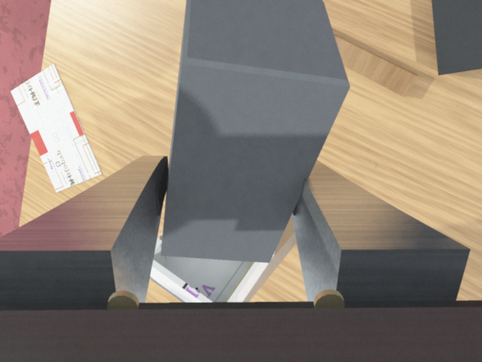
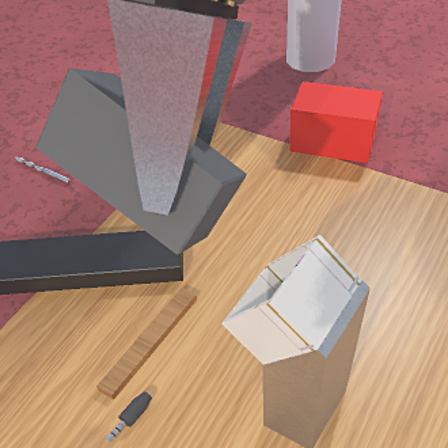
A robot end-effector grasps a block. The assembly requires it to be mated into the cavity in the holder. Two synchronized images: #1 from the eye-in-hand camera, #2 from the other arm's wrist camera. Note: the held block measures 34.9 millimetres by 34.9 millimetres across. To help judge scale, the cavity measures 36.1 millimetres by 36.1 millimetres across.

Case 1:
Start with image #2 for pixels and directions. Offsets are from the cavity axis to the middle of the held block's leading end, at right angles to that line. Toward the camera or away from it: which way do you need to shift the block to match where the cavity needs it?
Toward
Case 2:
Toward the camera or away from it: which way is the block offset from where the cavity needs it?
Away
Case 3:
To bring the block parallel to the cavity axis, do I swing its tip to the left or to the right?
Left
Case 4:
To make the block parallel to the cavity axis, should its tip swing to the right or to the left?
Left
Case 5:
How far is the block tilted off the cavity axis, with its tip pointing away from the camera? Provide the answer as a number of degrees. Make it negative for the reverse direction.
-14
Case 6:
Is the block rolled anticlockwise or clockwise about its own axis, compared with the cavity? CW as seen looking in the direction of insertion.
Anticlockwise
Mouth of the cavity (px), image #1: (211, 246)
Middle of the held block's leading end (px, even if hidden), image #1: (215, 216)
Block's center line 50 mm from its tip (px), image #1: (243, 104)
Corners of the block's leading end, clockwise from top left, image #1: (170, 175), (259, 184), (265, 261), (163, 254)
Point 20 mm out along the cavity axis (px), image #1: (209, 228)
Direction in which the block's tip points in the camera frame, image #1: [-0.19, 0.65, 0.74]
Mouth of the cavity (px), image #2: (269, 280)
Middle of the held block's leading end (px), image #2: (214, 213)
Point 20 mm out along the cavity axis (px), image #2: (237, 247)
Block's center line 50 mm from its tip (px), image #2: (119, 141)
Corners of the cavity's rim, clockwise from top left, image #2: (268, 265), (313, 240), (270, 298), (227, 318)
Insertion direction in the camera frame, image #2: [0.69, 0.67, 0.26]
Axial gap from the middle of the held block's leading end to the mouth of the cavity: 37 mm
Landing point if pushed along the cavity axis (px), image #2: (273, 275)
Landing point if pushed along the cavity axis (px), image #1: (218, 251)
